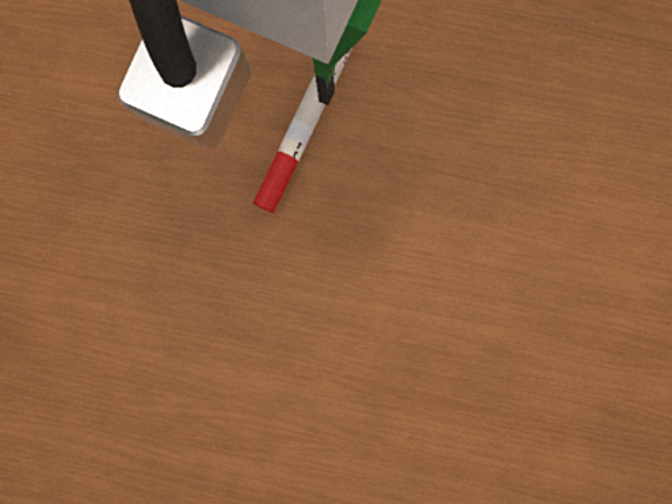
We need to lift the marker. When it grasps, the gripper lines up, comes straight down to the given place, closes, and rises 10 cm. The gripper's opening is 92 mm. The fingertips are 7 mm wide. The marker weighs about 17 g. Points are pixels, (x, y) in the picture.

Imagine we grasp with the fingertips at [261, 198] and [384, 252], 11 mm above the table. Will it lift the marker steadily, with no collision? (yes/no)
no
